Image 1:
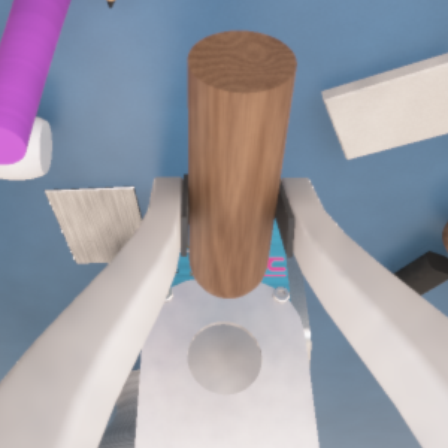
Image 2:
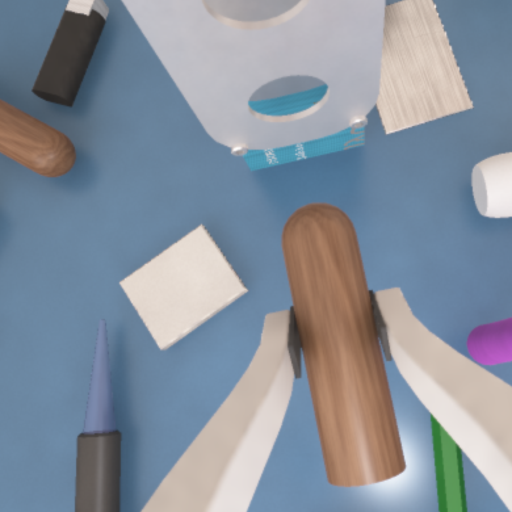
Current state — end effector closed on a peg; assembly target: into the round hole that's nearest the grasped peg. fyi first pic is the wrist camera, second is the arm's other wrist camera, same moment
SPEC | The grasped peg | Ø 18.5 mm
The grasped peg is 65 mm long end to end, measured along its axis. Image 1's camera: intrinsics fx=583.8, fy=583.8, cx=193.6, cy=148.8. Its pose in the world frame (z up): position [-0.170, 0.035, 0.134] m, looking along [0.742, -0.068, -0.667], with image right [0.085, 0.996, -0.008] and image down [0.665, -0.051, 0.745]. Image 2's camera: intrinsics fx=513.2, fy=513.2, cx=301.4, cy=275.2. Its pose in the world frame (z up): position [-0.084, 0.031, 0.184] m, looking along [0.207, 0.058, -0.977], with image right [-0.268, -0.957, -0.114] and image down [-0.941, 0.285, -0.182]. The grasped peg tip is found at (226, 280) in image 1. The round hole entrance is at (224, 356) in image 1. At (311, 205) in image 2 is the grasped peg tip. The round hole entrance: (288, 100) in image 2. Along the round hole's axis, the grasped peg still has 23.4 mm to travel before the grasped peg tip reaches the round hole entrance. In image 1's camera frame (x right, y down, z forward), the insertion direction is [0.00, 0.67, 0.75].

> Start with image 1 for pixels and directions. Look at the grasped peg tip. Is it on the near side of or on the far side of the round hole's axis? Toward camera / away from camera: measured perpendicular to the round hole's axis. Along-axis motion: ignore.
far side
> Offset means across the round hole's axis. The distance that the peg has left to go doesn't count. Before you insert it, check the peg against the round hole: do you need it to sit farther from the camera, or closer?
Closer
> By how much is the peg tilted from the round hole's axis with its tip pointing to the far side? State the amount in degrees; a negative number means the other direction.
-5
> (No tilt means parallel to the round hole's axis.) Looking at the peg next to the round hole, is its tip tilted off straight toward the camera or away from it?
Its tip is tilted off toward the camera.
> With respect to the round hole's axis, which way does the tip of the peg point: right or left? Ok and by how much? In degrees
0 degrees
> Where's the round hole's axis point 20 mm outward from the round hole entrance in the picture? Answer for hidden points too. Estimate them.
(227, 322)
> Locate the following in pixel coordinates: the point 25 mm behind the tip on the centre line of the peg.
(231, 213)
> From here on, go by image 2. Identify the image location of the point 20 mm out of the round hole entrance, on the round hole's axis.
(304, 178)
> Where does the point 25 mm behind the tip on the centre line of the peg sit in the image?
(332, 304)
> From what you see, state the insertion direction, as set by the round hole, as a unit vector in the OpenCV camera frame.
[-0.19, -0.96, 0.20]
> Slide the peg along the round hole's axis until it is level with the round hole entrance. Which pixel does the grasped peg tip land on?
(294, 119)
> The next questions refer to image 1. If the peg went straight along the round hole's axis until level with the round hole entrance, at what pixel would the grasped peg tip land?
(223, 323)
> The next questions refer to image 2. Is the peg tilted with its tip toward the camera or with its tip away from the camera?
It's tilted 5° with its tip toward the camera.
